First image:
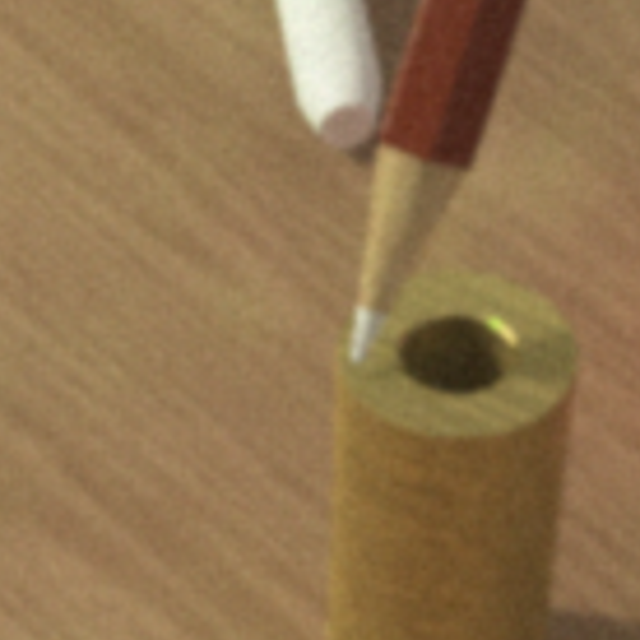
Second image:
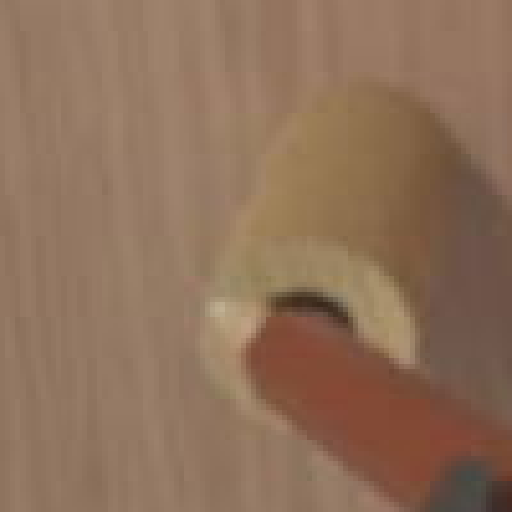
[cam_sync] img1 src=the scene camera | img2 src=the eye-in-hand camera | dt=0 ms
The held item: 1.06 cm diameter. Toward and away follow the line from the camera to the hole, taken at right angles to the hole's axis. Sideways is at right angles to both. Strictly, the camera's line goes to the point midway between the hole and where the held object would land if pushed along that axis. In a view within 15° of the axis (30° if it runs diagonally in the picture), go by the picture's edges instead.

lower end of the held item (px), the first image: (357, 360)
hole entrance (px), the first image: (457, 352)
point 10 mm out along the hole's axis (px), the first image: (462, 278)
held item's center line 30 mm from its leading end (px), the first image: (451, 69)
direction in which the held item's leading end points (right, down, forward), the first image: [-0.27, 0.88, 0.38]
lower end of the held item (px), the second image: (217, 306)
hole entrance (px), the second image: (306, 338)
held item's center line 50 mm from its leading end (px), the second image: (408, 438)
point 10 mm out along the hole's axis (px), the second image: (290, 384)
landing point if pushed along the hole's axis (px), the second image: (219, 300)
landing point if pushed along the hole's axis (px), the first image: (357, 369)
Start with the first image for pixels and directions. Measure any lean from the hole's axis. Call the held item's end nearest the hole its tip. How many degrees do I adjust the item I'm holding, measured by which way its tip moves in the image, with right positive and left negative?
15°
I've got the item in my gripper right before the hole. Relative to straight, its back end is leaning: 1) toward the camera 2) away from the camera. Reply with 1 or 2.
2
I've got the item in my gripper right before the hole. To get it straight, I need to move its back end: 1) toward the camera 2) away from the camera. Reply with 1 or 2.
1
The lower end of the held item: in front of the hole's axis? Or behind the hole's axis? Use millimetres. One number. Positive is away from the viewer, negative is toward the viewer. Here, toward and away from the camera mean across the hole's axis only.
-3.1
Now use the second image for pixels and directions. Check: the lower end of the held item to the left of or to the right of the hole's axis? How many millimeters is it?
left, 10.4 mm
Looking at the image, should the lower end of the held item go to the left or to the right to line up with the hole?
right
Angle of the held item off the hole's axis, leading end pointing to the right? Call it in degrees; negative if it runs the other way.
-24
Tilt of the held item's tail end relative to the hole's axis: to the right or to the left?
right
